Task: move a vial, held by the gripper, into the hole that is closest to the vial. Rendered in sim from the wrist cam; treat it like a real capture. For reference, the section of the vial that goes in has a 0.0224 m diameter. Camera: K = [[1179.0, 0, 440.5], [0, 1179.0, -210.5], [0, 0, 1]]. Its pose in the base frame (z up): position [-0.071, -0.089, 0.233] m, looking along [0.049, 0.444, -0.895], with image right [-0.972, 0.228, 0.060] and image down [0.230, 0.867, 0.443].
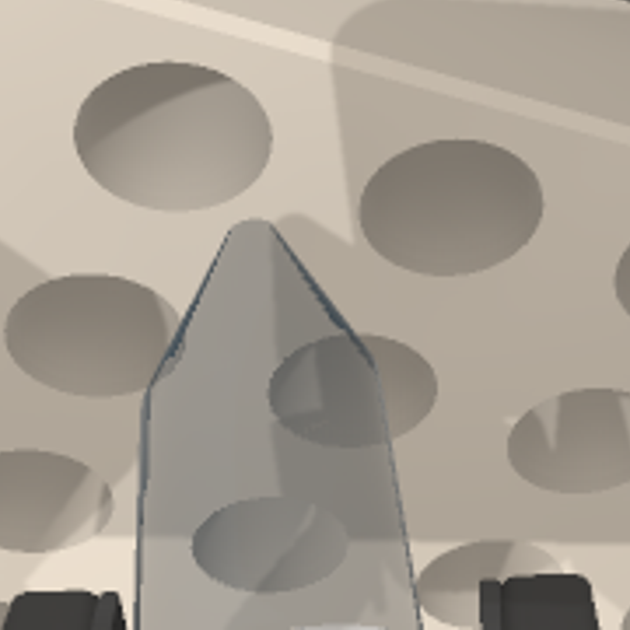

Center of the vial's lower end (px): [251, 238]
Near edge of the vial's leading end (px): [254, 218]

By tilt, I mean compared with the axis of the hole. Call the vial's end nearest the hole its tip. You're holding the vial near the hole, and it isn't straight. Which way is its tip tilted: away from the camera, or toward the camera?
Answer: away

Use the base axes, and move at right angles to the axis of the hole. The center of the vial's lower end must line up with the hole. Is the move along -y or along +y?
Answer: -y
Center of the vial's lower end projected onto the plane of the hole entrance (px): [260, 151]

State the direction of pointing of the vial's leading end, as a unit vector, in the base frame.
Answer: [0.13, -0.03, -0.99]
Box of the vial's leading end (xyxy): [225, 218, 277, 257]

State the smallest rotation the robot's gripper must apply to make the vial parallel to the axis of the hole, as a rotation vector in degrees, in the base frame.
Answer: [2, 8, 0]

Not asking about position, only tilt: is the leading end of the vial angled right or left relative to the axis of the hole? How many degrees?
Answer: Left, 8°

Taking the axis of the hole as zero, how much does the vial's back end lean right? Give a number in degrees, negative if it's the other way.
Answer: 8
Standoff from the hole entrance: 13 mm
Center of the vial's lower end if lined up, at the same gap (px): [156, 226]

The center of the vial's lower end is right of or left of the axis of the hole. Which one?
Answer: Right
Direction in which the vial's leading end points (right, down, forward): [-0.19, -0.43, 0.88]
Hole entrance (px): [173, 139]
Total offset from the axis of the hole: 10 mm
